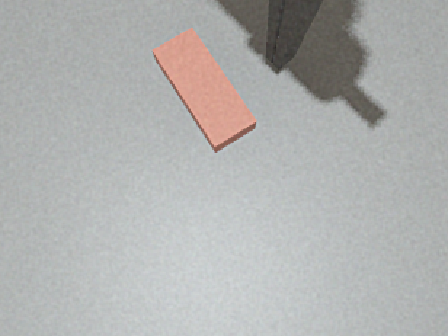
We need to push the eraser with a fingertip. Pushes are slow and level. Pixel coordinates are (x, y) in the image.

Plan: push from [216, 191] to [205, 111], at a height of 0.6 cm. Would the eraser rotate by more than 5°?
No.

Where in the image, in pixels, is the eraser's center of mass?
[203, 89]

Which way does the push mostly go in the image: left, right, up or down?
up
